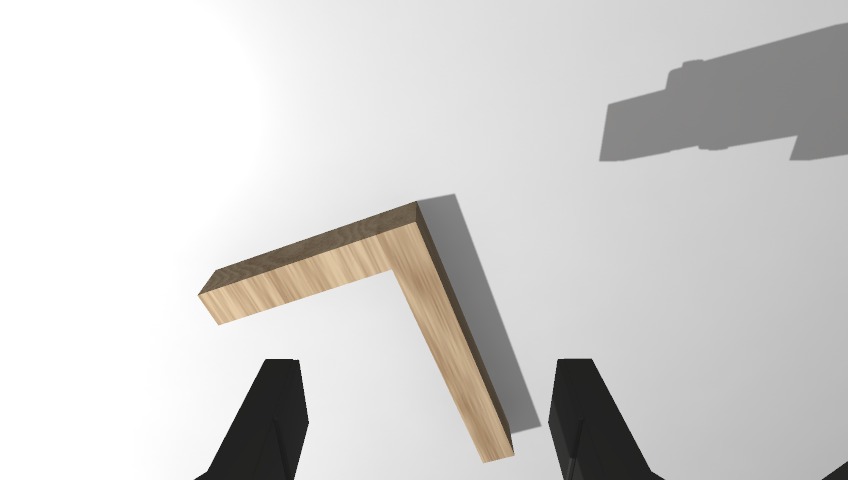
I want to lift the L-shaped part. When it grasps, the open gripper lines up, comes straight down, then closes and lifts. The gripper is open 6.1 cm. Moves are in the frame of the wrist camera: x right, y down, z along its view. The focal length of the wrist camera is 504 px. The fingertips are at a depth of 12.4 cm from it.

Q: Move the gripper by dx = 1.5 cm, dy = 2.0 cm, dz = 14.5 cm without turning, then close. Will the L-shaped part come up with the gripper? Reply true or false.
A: true
